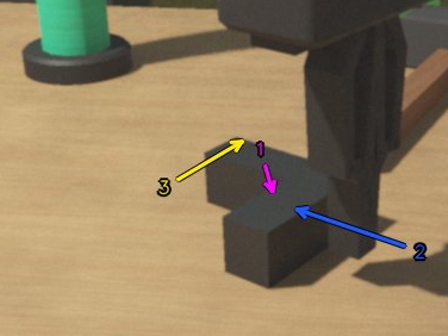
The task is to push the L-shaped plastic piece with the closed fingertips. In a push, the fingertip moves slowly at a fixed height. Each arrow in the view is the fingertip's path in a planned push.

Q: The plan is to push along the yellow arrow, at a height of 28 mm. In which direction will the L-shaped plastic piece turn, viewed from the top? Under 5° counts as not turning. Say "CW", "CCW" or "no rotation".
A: CW

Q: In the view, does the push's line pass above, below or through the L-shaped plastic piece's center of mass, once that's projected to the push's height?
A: Above it

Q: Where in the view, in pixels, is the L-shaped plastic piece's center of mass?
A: [279, 204]
